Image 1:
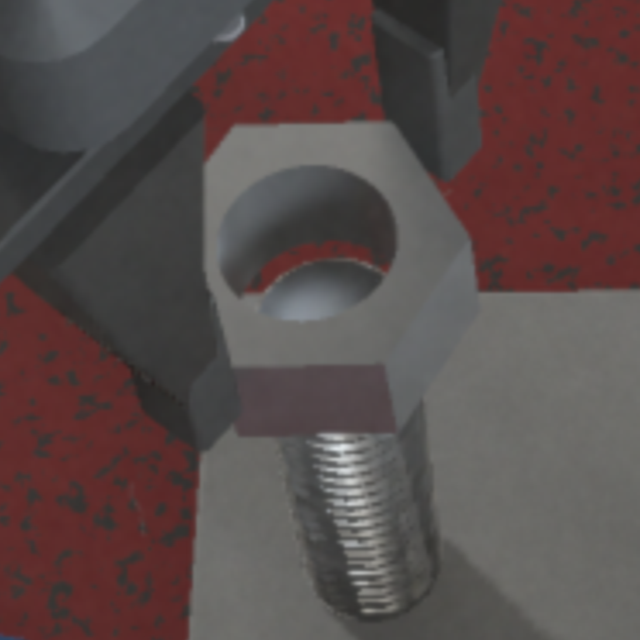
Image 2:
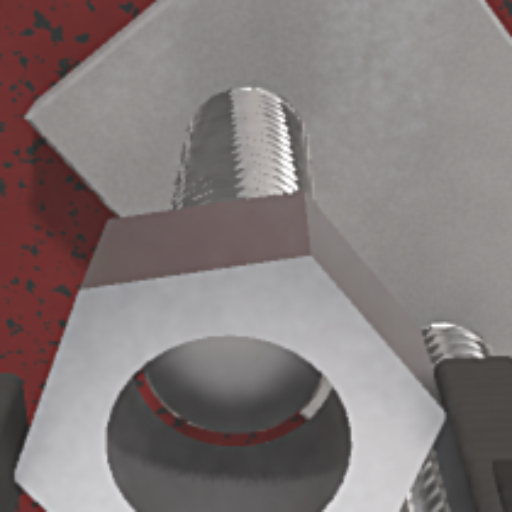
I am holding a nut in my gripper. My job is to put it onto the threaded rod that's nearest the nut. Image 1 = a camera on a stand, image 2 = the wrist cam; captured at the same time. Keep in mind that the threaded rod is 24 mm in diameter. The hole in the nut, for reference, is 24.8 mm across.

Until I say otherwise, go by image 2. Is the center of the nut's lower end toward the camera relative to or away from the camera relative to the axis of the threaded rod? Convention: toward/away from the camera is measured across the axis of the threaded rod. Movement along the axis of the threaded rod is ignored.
toward
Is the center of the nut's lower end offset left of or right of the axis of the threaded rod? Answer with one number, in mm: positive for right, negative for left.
-0.1
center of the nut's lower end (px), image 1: x=324, y=315
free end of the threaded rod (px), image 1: x=331, y=325
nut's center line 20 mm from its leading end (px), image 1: x=307, y=243
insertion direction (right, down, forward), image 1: [0.00, 0.51, 0.86]
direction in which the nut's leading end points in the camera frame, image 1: [0.03, 0.53, 0.85]
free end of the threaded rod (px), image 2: x=235, y=356
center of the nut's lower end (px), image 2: x=234, y=355
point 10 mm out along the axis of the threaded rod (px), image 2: x=233, y=399
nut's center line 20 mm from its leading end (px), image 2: x=229, y=444
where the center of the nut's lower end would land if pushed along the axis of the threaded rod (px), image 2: x=235, y=348
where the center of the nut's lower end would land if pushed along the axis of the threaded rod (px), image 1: x=325, y=321
